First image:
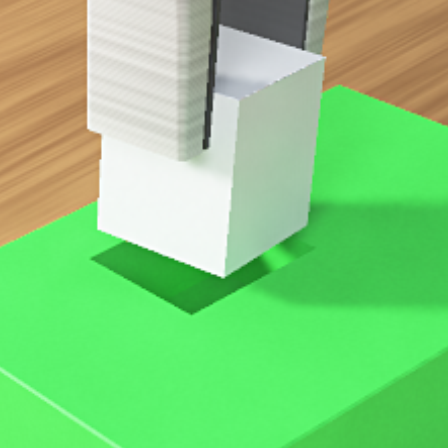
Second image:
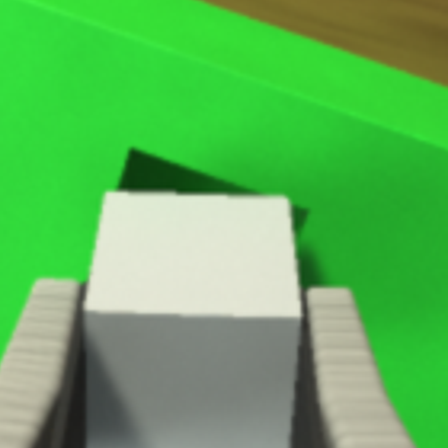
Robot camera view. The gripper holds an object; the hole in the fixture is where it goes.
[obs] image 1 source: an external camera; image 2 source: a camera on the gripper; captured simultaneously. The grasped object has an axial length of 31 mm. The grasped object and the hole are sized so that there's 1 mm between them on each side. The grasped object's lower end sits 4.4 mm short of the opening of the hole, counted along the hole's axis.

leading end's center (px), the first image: (203, 227)
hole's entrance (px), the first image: (201, 253)
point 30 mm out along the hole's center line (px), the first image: (182, 92)
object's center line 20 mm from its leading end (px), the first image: (212, 117)
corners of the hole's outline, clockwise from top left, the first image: (89, 258), (211, 197), (316, 248), (191, 315)
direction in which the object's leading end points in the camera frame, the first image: [-0.07, 0.90, 0.43]
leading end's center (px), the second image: (194, 273)
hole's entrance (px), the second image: (191, 260)
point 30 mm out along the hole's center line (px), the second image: (151, 354)
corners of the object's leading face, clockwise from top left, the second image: (105, 191), (288, 197), (277, 348), (106, 343)
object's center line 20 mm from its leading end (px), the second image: (191, 352)
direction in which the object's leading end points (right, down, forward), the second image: [0.04, -0.35, 0.93]
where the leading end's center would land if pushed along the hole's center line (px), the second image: (199, 261)
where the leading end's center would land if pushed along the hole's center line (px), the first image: (206, 250)
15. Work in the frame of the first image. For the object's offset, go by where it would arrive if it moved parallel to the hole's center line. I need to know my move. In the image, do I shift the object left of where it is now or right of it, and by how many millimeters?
Left of it, 0.7 mm
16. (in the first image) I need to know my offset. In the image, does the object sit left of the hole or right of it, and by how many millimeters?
Right of it, 0.7 mm
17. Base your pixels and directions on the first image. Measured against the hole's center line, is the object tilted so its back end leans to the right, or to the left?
right
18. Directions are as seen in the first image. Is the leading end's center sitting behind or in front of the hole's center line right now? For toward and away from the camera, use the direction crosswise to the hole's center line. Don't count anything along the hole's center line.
behind
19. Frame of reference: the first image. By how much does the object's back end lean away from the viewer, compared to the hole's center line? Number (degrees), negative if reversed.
3
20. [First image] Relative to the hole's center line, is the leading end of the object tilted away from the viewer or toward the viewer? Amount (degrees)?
3° toward
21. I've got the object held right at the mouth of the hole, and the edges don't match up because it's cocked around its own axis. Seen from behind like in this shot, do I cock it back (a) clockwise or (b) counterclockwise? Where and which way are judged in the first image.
a
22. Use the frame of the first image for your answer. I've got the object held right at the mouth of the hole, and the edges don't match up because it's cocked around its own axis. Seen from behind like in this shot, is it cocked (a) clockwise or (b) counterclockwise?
b
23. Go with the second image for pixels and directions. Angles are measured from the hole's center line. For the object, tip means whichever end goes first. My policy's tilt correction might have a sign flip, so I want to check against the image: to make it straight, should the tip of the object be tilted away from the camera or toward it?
The tip should be tilted away from the camera.
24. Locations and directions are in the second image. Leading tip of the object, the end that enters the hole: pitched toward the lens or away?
Toward the lens
